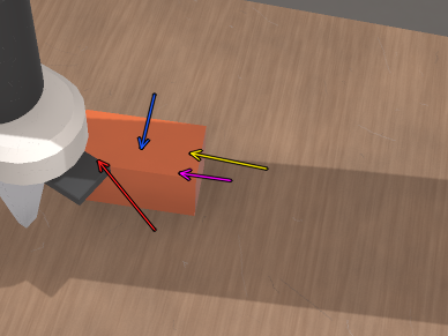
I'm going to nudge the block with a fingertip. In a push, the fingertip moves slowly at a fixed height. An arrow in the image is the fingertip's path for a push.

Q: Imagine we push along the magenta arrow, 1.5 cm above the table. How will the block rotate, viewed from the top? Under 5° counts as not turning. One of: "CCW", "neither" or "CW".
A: neither
